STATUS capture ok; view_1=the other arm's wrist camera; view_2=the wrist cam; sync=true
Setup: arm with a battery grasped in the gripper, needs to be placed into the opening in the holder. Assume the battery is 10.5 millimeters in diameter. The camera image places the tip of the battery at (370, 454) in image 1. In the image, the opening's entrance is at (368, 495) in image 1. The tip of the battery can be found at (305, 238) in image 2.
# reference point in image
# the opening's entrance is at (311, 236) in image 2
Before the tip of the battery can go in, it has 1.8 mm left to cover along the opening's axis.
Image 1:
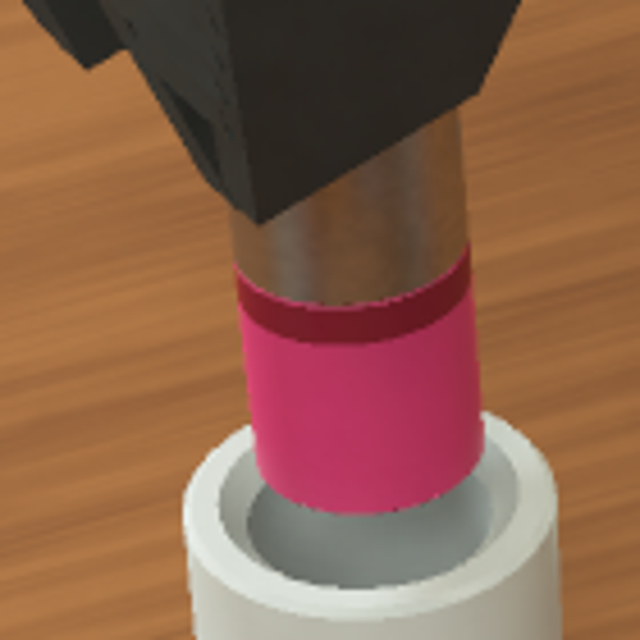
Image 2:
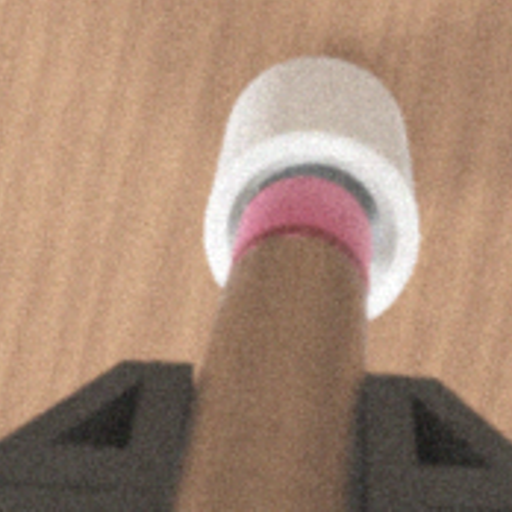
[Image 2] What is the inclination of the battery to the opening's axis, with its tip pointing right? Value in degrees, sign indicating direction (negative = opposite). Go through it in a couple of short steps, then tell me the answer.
Tip at (305, 238)
30 mm back along its center line: (271, 455)
If it were straight, that would be at (292, 456)
The difference has a component of 20.7 px left
At about 17.48 px/mm, that's 20.7 / 17.48 = 1.2 mm
Its rear end leans asin(1.2 / 30) = 2° that way, so its tip points right
Final answer: +2
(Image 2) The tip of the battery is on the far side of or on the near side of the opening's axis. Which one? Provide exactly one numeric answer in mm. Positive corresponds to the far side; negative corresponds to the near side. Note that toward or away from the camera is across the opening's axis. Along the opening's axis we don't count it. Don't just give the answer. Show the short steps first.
Image 2: tip at (305, 238), opening at (311, 236)
Image 1: tip at (370, 454), opening at (368, 495)
Let g be the gap along the axis, d the offset away from image 2's camera, and s the offset to the right in image 2
s ≈ -0.5 mm
In image 2 it looks 0.2 mm out along the axis: 0.4 g + 0.92 d + 0.01 s = 0.2
In image 1 it looks 1.9 mm out along the axis: 0.8 g - 0.29 d - 0.53 s = 1.9
Solving: g = 1.8 mm, d = -0.6 mm
Final answer: -0.6
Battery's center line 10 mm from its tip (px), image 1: (352, 270)
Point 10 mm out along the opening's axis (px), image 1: (355, 317)
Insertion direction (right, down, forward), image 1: [0.11, 0.80, 0.59]
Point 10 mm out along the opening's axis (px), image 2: (309, 292)
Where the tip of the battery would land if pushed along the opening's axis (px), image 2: (305, 229)
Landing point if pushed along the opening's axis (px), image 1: (372, 486)
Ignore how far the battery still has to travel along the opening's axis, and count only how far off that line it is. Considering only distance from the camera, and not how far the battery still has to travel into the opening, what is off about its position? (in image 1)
It is too far from the camera
